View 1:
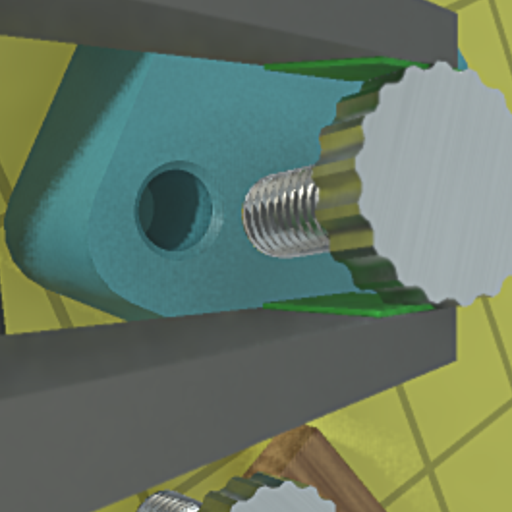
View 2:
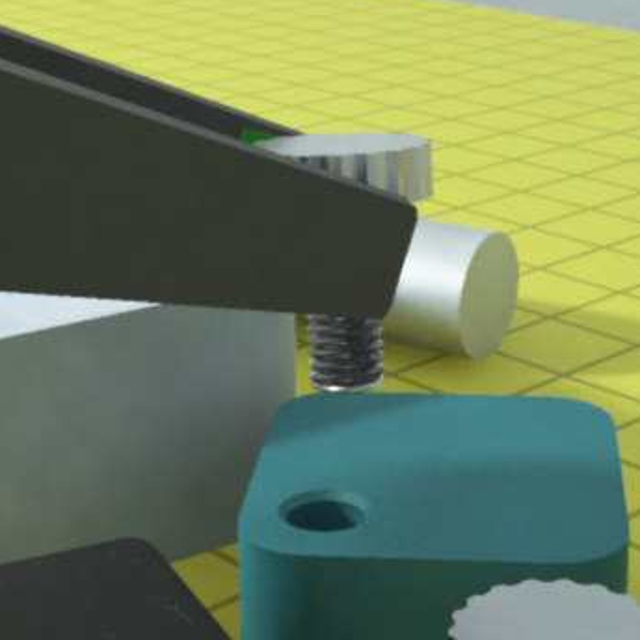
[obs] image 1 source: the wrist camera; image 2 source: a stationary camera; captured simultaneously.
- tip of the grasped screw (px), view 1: (275, 216)
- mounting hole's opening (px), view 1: (180, 210)
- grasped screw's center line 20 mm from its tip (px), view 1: (362, 200)
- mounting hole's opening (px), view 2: (326, 510)
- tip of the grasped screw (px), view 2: (347, 384)
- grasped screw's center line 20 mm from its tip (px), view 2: (342, 257)
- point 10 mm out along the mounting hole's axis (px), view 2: (325, 451)
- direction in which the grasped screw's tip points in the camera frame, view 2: [0.03, 0.99, 0.15]
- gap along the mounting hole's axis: 21 mm
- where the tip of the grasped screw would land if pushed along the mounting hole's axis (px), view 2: (347, 508)
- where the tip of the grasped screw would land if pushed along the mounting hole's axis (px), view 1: (200, 213)
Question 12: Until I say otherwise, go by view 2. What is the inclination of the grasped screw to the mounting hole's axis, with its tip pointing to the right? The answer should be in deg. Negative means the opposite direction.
2.1
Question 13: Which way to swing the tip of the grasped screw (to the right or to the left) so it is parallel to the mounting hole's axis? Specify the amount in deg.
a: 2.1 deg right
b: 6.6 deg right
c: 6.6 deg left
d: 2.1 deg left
d
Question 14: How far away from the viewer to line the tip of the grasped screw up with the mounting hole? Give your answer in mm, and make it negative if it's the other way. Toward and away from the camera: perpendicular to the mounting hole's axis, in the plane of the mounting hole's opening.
-1
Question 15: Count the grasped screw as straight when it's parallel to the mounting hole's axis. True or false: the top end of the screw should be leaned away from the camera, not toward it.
False
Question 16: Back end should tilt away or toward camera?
toward
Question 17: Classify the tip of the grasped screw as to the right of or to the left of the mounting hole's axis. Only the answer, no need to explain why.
right
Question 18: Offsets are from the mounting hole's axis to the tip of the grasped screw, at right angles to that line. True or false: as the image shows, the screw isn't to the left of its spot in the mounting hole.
True
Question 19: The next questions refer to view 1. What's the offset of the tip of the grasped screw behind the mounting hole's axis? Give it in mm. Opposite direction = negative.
3
